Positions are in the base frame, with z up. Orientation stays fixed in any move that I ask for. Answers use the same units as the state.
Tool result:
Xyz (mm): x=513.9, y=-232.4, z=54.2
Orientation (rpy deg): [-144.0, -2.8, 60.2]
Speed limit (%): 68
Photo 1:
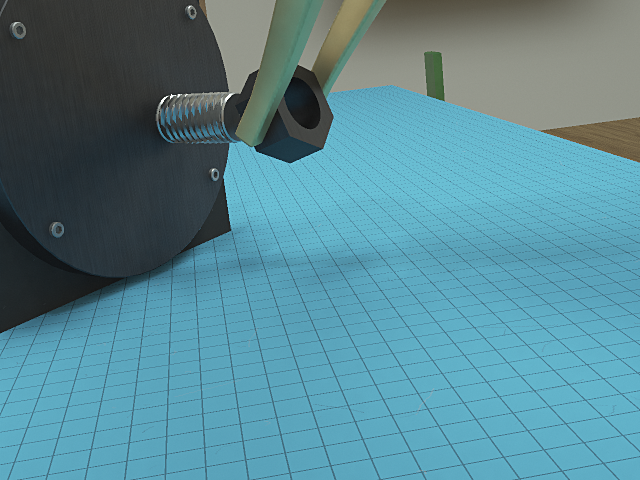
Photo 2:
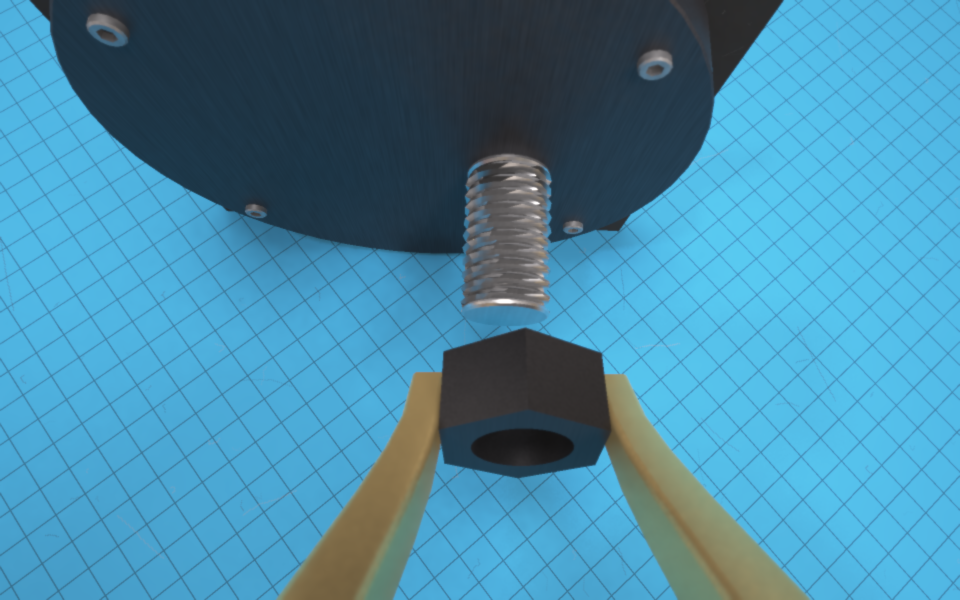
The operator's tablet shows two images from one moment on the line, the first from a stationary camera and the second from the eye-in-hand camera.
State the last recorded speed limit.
68%
